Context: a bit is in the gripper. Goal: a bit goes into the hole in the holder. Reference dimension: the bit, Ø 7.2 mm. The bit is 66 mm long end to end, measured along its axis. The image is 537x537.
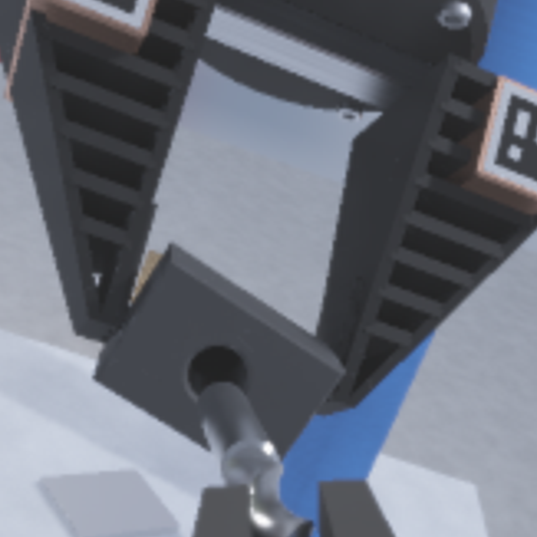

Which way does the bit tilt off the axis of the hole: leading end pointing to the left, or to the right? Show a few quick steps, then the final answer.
Leading end at (221, 405)
30 mm back along its center line: (251, 471)
If it were straight, that would be at (232, 475)
The difference has a component of 19.9 px to the right
At about 8.5 px/mm, that's 19.9 / 8.5 = 2.3 mm
Its rear end leans asin(2.3 / 30) = 4° that way, so its leading end points to the left
Final answer: left

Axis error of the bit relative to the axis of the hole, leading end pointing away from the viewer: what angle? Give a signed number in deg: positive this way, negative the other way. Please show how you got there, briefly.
Leading end at (221, 405)
30 mm back along its center line: (251, 471)
If it were straight, that would be at (232, 475)
The difference has a component of 1.2 px toward the viewer
At about 7.99 px/mm, that's 1.2 / 7.99 = 0.2 mm
Its rear end leans asin(0.2 / 30) = 0° that way
Final answer: 0

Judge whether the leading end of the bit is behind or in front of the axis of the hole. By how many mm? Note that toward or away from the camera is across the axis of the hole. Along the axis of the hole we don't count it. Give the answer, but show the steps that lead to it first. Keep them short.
Leading end at (221, 405), hole at (217, 376)
Gap along the axis ≈ 7.8 mm
Pushed straight in, it lands at (219, 390)
Its miss has a component of 14.6 px away from the viewer
Scale that way ≈ 6.45 px/mm
Offset = 14.6 / 6.45 = 2.3 mm
Final answer: 2.3 mm behind

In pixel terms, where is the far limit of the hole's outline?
(221, 404)

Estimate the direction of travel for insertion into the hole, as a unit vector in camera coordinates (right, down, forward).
[-0.03, -0.33, 0.94]

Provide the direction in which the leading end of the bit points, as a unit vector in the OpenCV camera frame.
[-0.11, -0.32, 0.94]

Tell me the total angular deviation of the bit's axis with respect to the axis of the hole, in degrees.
4
